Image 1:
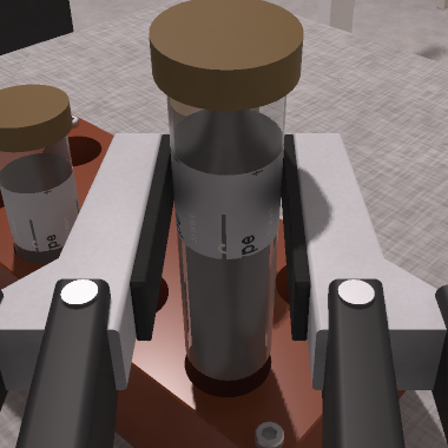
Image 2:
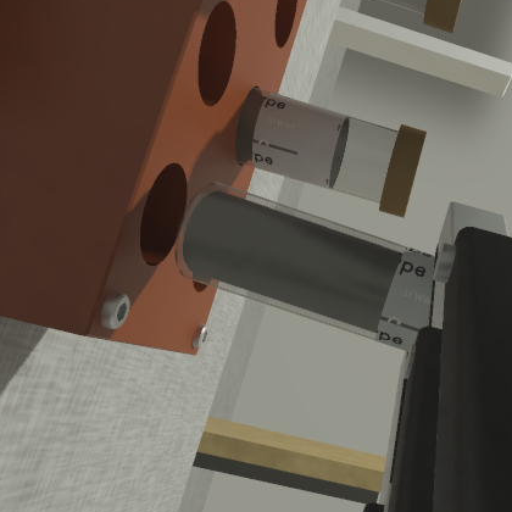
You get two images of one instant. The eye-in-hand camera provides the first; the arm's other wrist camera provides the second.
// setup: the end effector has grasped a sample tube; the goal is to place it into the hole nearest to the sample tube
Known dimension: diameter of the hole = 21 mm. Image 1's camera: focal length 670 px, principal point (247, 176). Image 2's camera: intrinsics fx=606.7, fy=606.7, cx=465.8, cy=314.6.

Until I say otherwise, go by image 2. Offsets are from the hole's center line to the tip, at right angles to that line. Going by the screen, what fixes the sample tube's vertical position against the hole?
Bring it higher
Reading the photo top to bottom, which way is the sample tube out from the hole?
Toward the bottom
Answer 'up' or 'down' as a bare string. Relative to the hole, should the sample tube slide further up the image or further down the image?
up
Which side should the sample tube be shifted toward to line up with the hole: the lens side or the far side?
the far side
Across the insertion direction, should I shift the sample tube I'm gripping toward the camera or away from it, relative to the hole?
I should shift it away from the camera.
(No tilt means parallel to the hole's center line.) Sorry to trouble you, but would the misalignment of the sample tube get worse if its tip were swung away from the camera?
Yes
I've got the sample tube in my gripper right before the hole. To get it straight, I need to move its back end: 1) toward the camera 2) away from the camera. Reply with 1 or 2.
2
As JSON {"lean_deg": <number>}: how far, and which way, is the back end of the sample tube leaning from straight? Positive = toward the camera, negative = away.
{"lean_deg": 4.8}
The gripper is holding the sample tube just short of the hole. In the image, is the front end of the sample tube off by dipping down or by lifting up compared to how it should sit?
up
